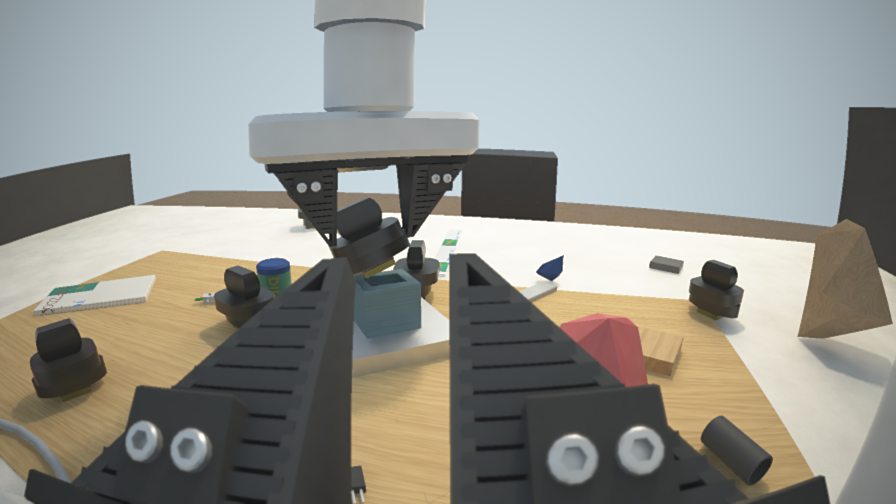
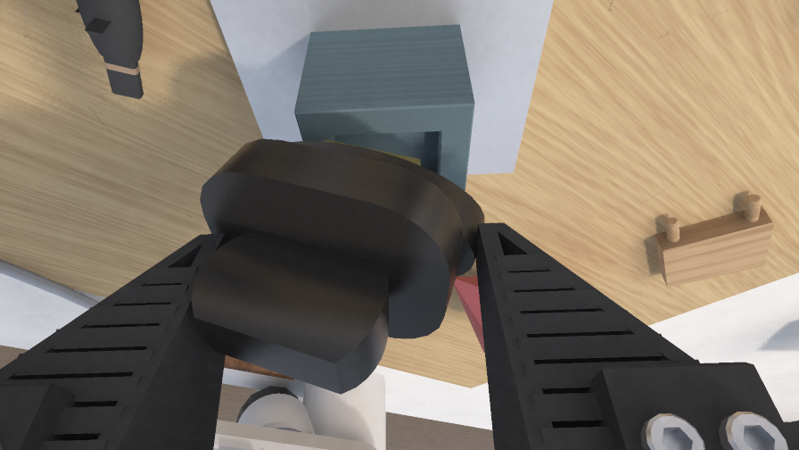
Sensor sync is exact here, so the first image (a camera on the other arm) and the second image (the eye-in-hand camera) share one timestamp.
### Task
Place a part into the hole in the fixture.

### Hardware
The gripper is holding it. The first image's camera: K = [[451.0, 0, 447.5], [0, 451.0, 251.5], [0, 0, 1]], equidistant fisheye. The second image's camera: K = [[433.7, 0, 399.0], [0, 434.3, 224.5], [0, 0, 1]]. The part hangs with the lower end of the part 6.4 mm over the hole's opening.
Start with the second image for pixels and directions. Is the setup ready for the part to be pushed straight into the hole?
No. Swing the part's back end 19° right and 7° away from the camera, pivoting on its tip. Roll it 2° counterclockwise, as seen from its back end. Move the part 3.4 mm right and 2.3 mm away from the camera. Then push it straight in.
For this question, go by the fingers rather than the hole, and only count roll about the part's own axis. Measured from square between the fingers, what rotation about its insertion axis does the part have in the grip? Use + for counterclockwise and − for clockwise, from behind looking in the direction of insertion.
-4°
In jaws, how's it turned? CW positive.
+4°
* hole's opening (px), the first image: (384, 279)
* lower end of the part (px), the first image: (378, 269)
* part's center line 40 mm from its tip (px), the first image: (354, 212)
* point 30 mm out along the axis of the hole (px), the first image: (383, 234)
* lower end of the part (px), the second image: (374, 177)
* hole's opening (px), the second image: (389, 164)
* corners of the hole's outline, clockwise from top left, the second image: (333, 137), (439, 132), (437, 187), (345, 191)
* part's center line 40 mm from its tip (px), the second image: (285, 327)
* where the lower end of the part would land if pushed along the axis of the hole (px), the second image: (374, 157)
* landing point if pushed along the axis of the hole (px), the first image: (378, 278)
